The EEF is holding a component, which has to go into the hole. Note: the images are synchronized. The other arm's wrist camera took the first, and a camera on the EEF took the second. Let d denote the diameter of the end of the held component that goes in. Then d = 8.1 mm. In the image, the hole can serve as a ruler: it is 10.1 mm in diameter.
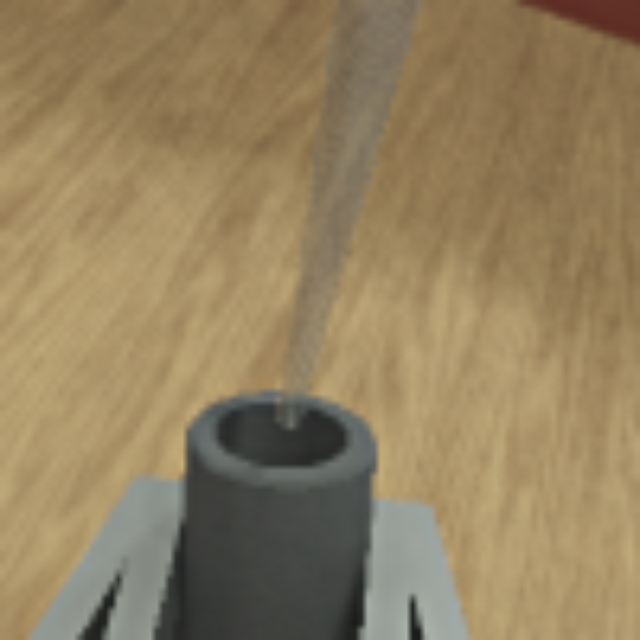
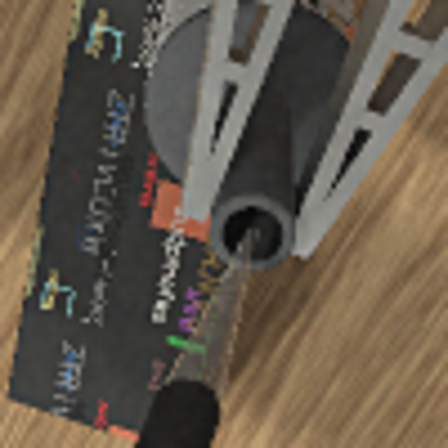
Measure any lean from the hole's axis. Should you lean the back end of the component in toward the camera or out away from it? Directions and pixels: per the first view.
toward
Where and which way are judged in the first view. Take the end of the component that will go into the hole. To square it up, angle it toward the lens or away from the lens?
Away from the lens
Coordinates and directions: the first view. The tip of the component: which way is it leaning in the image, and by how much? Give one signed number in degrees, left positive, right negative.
8°
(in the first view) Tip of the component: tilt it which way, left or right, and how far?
8° to the right
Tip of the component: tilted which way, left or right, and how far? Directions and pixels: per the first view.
8° to the left
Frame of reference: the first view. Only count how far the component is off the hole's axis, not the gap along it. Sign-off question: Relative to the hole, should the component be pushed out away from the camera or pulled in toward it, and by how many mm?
Out away from the camera, 1 mm
